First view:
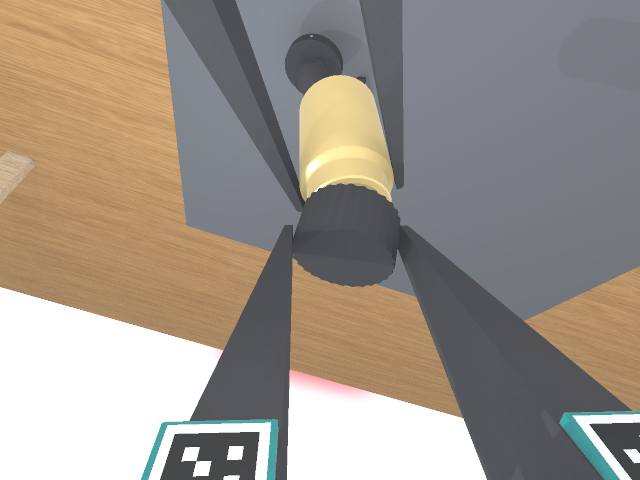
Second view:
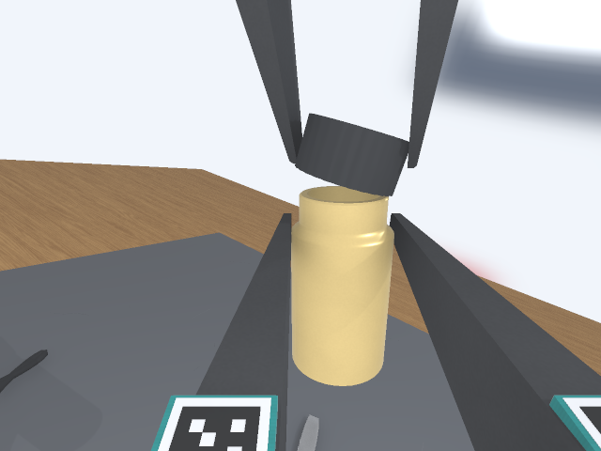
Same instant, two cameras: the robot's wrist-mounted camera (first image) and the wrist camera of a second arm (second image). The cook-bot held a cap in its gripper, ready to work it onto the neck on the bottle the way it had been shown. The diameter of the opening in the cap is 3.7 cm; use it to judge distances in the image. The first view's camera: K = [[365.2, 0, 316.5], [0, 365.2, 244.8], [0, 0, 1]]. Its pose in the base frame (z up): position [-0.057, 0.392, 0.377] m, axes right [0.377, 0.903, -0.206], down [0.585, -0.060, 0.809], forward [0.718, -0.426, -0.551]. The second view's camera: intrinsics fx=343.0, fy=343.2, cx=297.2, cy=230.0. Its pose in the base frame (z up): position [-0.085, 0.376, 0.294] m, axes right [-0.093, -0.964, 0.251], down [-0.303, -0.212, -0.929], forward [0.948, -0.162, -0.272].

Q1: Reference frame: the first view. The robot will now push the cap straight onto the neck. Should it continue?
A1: Not yet. Swing the cap's tail end 16° to the right and 2° nearer to the camera, pivoting on its leading end. Then guide it straight on.
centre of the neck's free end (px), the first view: (349,209)
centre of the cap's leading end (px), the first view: (351,219)
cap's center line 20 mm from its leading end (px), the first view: (341,257)
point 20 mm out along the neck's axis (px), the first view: (353,244)
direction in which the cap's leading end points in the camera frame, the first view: [0.23, -0.79, 0.56]
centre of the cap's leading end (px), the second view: (343,179)
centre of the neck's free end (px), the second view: (343,193)
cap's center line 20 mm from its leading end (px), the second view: (359,130)
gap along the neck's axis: 6 mm
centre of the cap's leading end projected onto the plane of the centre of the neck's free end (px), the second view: (342,193)
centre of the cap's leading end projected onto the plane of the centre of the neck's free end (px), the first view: (349,209)
